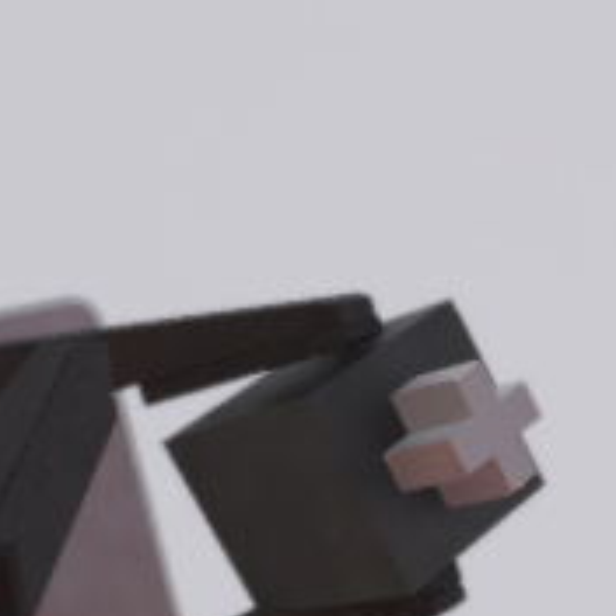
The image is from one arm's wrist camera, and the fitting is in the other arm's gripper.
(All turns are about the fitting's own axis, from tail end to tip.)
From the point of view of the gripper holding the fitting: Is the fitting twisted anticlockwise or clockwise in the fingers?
clockwise

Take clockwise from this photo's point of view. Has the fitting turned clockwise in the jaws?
no
